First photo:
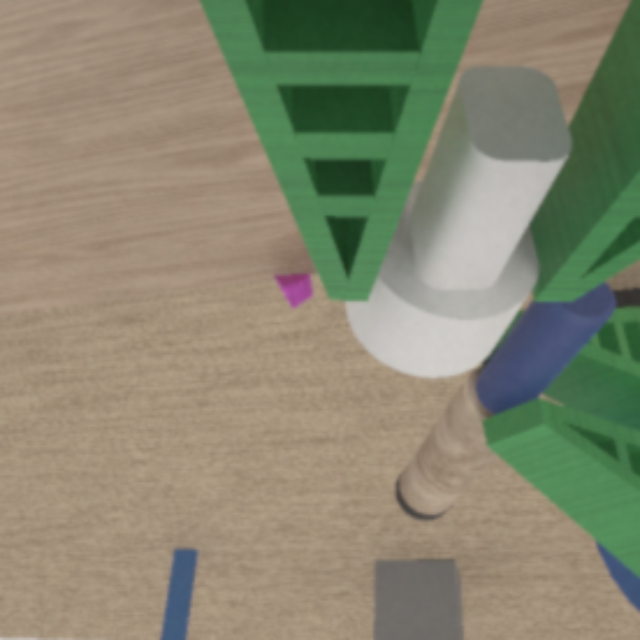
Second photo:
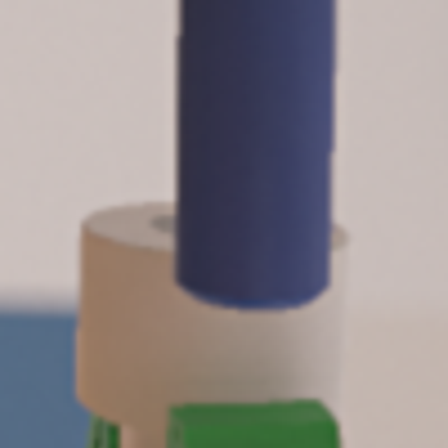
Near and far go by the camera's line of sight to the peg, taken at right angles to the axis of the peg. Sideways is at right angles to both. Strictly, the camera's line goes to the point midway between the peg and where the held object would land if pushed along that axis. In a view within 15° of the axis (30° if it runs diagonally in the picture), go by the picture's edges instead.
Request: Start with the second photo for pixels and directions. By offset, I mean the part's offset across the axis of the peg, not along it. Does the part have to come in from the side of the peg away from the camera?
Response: Yes
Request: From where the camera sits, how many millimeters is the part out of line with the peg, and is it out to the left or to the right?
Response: 2.6 mm, to the left
